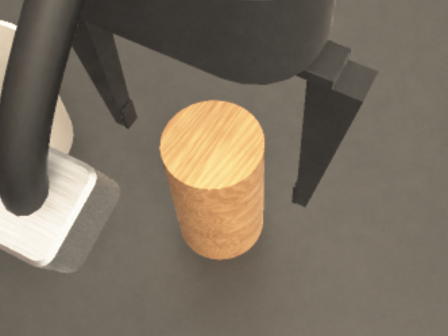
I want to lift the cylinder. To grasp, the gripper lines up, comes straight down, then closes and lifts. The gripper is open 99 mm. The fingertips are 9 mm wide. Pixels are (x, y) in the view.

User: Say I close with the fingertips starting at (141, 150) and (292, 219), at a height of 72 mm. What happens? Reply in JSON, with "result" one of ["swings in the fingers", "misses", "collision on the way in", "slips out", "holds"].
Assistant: {"result": "holds"}
